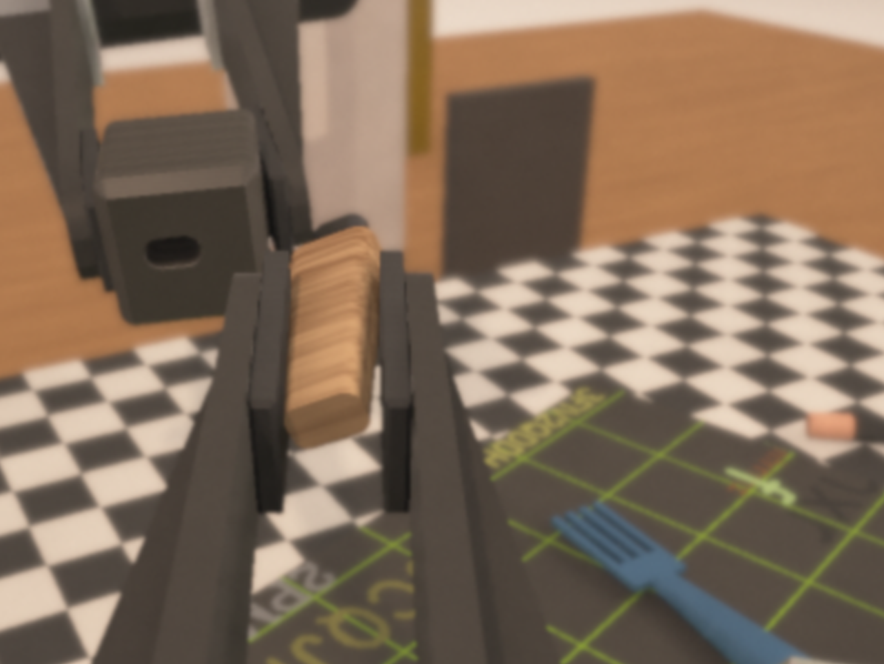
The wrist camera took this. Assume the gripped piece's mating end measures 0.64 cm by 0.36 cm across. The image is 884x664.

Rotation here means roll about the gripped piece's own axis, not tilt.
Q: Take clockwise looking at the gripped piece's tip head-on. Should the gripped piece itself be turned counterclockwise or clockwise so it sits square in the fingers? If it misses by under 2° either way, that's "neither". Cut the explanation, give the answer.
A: Counterclockwise

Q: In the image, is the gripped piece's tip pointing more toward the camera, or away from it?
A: Away

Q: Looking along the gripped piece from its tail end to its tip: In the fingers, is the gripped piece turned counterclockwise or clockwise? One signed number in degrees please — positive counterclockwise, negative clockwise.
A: +22
